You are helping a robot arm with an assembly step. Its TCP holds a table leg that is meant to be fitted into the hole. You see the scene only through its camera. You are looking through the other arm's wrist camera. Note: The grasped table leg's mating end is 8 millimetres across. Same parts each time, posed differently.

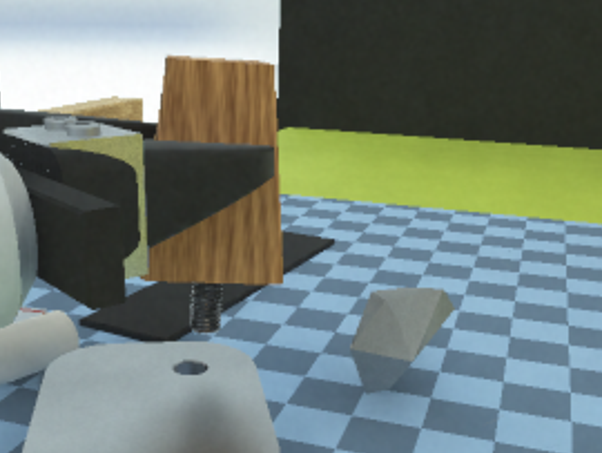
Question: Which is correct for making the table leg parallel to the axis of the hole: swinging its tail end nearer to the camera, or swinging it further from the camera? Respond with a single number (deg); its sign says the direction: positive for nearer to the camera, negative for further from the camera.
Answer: 2

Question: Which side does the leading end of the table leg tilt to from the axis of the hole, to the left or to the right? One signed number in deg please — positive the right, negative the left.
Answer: -3

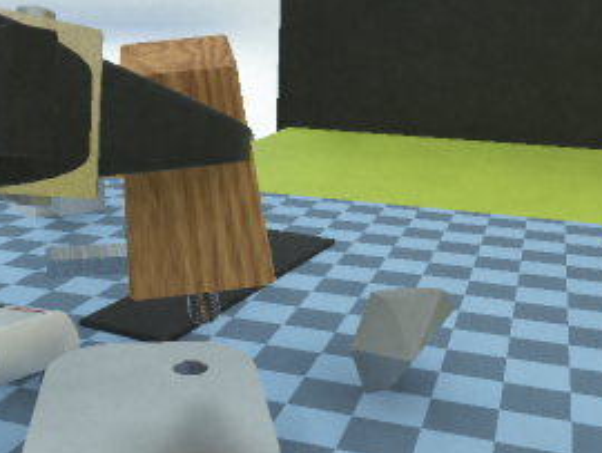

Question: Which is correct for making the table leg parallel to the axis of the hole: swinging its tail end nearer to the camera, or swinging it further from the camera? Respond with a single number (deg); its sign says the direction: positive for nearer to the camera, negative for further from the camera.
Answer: -13

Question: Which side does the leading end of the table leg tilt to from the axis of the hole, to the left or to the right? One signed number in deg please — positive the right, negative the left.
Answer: 5

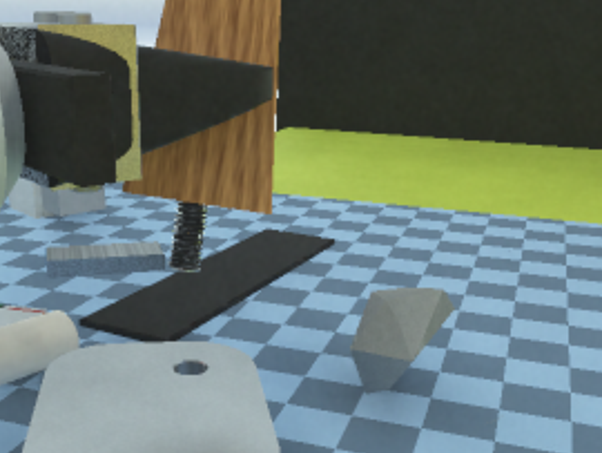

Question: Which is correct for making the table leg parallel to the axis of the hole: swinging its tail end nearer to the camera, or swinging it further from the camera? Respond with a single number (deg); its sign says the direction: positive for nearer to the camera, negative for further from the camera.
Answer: 8

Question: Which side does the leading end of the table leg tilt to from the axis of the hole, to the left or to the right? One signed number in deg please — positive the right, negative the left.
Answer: -9

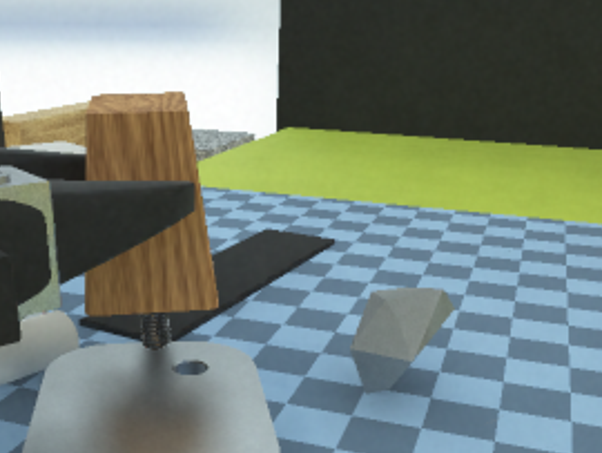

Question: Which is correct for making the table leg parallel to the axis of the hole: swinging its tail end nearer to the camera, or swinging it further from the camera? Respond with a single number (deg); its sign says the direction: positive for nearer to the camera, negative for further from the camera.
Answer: -5

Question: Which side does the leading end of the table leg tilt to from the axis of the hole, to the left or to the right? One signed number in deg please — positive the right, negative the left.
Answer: 2
